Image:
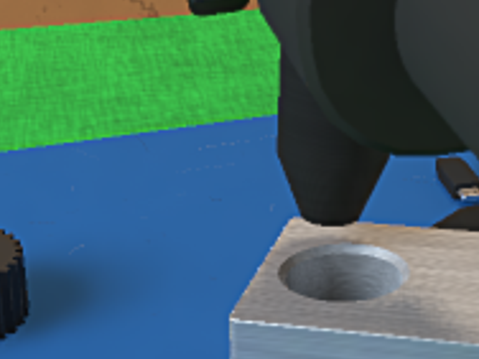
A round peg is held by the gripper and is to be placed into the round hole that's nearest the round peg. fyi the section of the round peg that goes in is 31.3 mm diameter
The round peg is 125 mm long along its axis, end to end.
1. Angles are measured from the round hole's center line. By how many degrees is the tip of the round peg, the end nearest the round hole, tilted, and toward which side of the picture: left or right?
4° to the left
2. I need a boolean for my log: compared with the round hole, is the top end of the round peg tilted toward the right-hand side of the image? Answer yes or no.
yes
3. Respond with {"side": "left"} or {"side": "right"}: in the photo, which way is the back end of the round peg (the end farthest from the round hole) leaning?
{"side": "right"}
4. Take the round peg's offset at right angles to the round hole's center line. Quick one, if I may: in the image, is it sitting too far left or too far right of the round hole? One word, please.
left
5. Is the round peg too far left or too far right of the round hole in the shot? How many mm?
Left, 3.5 mm
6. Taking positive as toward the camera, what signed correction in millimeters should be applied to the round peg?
+18.1 mm
